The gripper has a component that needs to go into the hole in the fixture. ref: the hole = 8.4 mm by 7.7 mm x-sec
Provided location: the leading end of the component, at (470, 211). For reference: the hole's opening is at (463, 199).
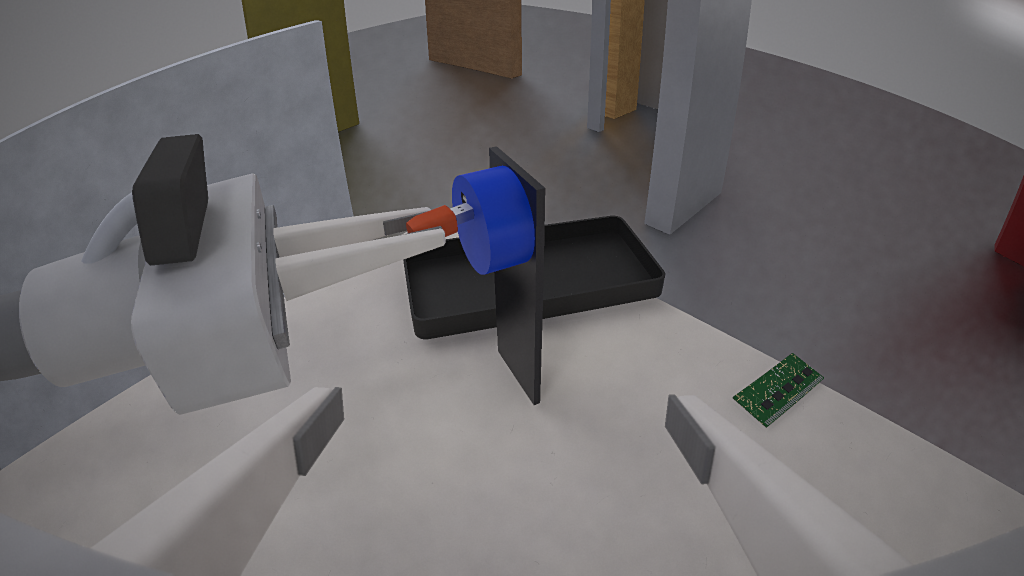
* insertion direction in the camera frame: [0.90, -0.27, 0.34]
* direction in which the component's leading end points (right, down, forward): [0.84, -0.38, 0.40]
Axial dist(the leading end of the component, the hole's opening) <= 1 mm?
yes
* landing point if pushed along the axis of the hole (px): (471, 210)
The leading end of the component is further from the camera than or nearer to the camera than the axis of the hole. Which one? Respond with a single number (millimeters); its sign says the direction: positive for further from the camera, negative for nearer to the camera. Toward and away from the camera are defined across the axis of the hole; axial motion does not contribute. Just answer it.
-9.9
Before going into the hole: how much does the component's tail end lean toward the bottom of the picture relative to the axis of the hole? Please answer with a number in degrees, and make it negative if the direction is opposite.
6
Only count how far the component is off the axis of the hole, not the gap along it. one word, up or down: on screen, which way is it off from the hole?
down
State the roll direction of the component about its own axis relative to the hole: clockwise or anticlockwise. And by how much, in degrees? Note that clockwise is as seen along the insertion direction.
Can't tell exactly from this view: somewhere between 13° clockwise and 19° anticlockwise. A closer look or another angle would help.
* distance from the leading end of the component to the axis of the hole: 12.2 mm
